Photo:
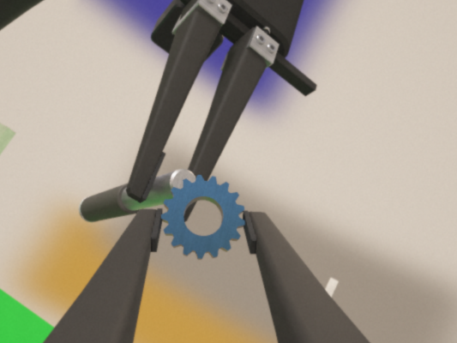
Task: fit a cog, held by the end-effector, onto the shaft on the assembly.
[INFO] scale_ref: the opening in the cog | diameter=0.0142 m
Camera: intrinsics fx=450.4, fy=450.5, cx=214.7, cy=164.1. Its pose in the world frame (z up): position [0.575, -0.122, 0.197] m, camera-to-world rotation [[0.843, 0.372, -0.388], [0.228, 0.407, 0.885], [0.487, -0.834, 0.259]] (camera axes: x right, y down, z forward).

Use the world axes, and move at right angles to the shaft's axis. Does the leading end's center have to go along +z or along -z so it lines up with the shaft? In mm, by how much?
13.3 mm +z
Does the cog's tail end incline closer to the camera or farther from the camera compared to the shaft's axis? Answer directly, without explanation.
closer
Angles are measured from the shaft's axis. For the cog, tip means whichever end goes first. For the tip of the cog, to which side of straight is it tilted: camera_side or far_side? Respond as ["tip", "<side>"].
["tip", "far_side"]
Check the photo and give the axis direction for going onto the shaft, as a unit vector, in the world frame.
[-0.71, 0.68, -0.19]
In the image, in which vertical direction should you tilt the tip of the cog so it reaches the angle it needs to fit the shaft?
Up
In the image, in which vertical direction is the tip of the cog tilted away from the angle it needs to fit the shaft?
Down
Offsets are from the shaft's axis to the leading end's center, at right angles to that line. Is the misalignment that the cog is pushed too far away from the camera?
No
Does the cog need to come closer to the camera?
No.
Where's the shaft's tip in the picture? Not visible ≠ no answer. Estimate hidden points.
(184, 183)
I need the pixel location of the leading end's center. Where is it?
(202, 218)
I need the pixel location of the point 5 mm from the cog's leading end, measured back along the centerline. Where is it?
(203, 217)
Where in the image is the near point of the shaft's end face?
(173, 185)
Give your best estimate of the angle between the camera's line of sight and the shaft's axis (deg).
30
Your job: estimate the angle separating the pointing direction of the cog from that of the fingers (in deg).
30
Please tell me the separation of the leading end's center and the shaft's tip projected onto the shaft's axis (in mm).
14.6
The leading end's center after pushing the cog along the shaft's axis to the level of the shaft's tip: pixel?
(184, 221)
